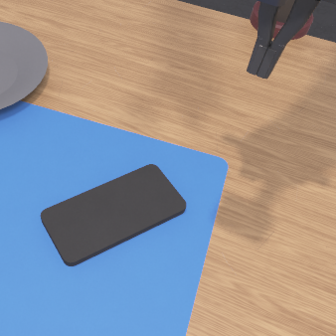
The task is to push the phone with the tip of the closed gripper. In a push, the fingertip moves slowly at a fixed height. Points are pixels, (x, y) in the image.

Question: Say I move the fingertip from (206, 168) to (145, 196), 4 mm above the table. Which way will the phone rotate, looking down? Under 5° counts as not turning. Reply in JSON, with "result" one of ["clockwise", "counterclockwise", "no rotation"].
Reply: {"result": "no rotation"}
